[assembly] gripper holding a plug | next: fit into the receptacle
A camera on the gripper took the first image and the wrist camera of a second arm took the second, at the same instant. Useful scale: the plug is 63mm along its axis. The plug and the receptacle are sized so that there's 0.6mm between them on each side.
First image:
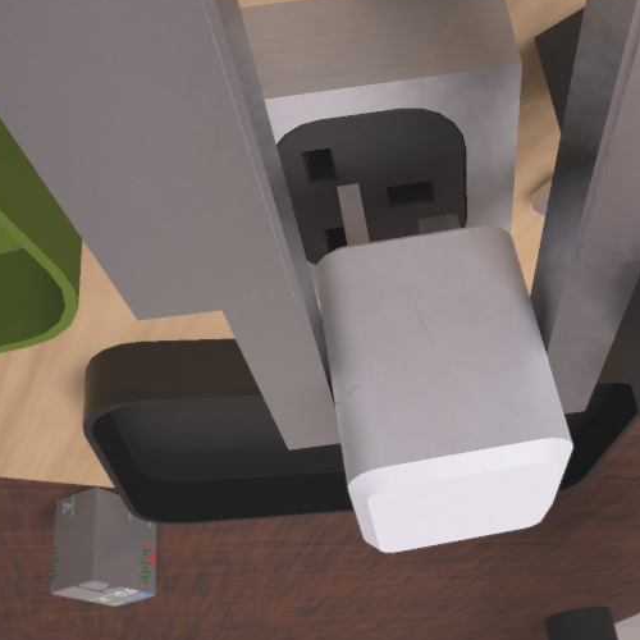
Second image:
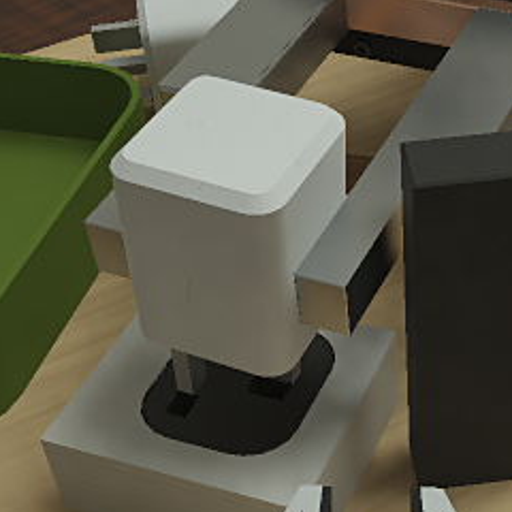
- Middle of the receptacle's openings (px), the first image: (375, 199)
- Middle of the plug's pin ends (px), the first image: (401, 226)
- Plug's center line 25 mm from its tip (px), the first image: (423, 327)
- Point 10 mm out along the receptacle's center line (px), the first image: (380, 237)
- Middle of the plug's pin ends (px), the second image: (252, 364)
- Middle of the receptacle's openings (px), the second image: (239, 380)
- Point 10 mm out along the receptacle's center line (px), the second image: (234, 349)
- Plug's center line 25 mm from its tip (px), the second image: (244, 282)
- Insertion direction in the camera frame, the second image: [0.02, 0.70, 0.72]
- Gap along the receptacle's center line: 7.4 mm
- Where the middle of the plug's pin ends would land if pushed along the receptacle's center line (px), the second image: (255, 387)
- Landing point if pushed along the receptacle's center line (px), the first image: (397, 199)

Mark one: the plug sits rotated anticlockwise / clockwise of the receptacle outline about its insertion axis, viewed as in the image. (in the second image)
clockwise

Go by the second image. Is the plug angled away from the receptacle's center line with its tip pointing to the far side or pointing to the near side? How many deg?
1° to the far side

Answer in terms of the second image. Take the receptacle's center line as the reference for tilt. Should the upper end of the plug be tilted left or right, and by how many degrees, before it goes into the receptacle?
Left, 2 degrees

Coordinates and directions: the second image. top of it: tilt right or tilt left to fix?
left

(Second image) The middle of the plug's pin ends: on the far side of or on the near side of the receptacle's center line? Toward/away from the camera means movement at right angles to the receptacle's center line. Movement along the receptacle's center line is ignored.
Near side

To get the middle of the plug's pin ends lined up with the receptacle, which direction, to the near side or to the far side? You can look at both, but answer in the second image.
Far side

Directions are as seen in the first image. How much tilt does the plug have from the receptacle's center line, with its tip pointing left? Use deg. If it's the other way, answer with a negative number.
3

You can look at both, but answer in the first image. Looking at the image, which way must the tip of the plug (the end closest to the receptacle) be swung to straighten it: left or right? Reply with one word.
right
